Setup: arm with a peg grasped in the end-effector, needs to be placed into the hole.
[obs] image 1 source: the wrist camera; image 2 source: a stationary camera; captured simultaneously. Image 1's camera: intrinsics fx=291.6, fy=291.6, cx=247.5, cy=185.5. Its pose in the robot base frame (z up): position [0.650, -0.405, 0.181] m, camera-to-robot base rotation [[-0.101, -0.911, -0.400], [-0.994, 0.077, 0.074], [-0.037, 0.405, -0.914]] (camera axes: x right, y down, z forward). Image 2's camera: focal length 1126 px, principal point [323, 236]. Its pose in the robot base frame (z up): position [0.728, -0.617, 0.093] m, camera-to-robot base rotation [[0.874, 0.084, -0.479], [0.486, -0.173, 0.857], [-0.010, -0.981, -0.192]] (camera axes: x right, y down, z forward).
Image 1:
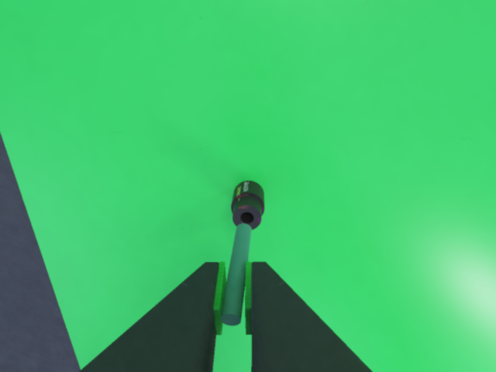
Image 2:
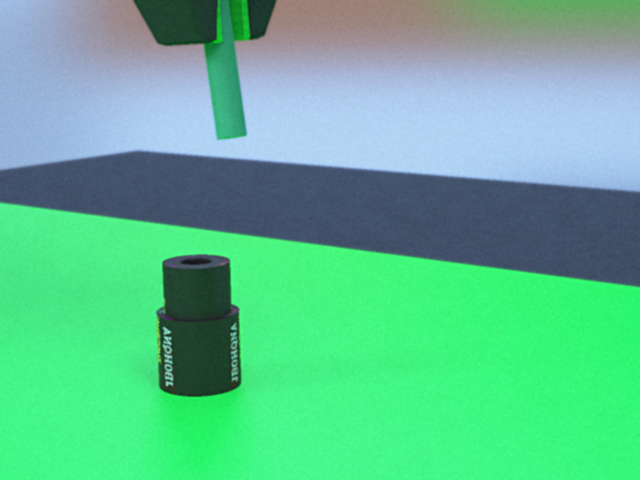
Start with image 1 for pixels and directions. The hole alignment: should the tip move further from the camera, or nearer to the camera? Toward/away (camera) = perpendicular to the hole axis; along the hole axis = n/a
further
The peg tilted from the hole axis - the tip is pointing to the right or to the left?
right
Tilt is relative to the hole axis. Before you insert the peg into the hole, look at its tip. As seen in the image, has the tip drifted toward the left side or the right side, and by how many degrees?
The right side, 2 degrees
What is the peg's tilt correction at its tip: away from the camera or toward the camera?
The tip needs 11° away from the camera.
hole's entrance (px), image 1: [246, 218]
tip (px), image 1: [243, 229]
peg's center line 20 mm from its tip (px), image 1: [238, 262]
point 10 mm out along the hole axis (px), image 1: [246, 227]
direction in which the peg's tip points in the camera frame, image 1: [0.09, -0.57, 0.82]
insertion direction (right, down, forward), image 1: [0.04, -0.40, 0.91]
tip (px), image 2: [232, 137]
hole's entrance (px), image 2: [196, 261]
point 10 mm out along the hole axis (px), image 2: [195, 222]
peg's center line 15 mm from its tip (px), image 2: [223, 75]
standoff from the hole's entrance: 31.9 mm
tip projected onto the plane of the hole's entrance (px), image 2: [235, 266]
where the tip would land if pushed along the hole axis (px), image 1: [246, 199]
